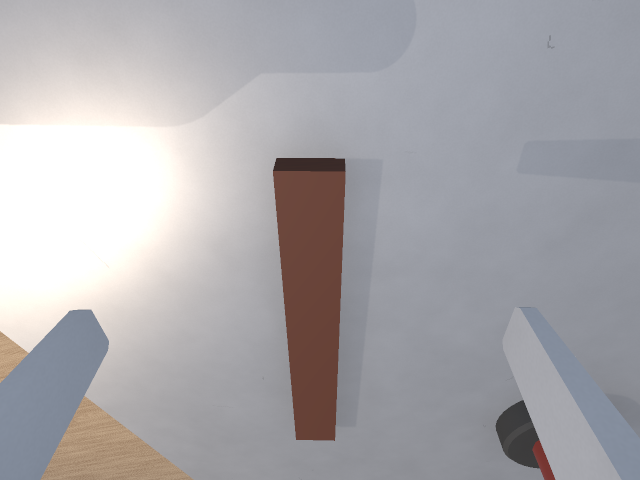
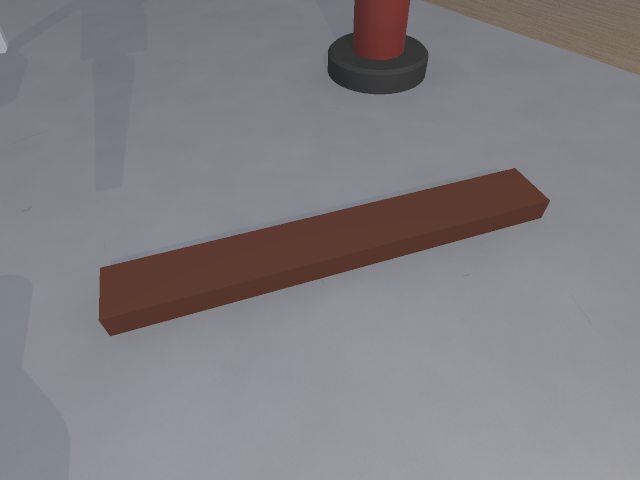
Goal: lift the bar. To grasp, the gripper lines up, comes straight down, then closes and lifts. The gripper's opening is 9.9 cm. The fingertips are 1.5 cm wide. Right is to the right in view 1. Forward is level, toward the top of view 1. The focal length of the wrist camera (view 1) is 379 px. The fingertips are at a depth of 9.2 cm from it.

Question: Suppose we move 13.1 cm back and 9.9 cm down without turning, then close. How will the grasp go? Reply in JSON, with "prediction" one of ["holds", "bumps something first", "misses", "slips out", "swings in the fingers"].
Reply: {"prediction": "holds"}

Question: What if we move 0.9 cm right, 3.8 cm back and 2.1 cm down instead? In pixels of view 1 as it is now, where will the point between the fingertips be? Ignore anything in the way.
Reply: (334, 351)

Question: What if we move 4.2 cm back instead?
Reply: (304, 416)
